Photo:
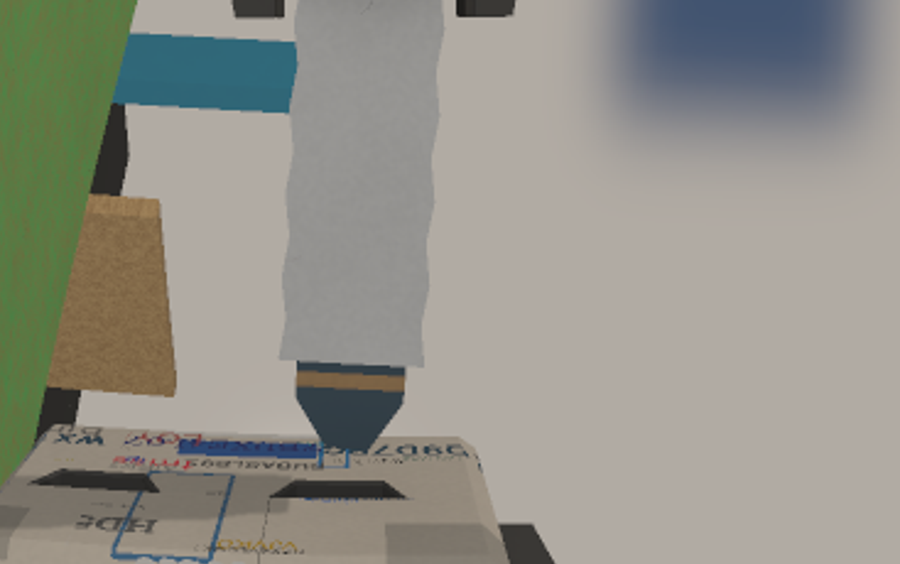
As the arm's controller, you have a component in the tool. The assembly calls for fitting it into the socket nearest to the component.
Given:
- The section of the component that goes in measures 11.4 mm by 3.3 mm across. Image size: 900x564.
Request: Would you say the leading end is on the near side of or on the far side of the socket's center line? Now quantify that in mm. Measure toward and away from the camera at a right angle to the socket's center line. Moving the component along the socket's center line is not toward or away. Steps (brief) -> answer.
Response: Leading end at (347, 446), socket at (339, 489)
Gap along the axis ≈ 4.0 mm
Pushed straight in, it lands at (346, 480)
Its miss has a component of 9.0 px to the far side
Scale that way ≈ 3.3 px/mm
Offset = 9.0 / 3.3 = 2.7 mm
Answer: far side, 2.7 mm
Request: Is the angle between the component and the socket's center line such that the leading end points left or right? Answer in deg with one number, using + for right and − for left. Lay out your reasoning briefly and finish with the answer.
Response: Leading end at (347, 446)
30 mm back along its center line: (361, 172)
If it were straight, that would be at (350, 171)
The difference has a component of 10.9 px right
At about 9.66 px/mm, that's 10.9 / 9.66 = 1.1 mm
Its rear end leans asin(1.1 / 30) = 2° that way, so its leading end points left
Answer: -2
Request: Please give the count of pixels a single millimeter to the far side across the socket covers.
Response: 3.4
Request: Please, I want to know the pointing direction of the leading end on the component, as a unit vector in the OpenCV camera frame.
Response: [-0.05, 1.00, 0.02]
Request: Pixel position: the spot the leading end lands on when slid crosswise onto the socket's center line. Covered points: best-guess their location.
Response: (339, 454)
